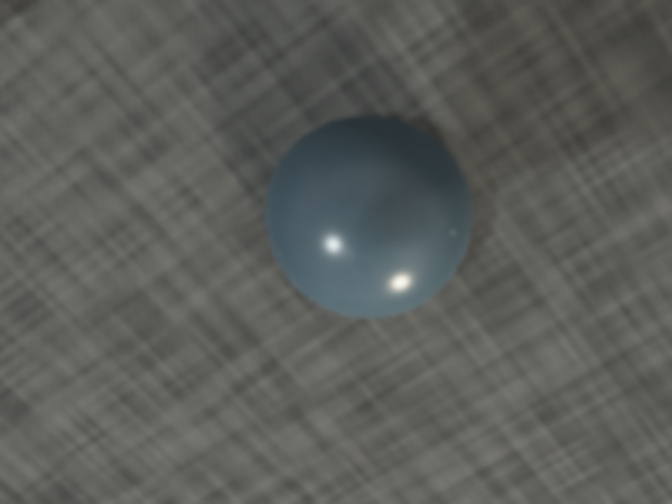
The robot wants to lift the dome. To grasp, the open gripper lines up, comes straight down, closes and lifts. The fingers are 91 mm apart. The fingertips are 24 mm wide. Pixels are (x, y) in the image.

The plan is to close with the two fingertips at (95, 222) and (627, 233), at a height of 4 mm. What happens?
It's held firmly, and lifts cleanly.
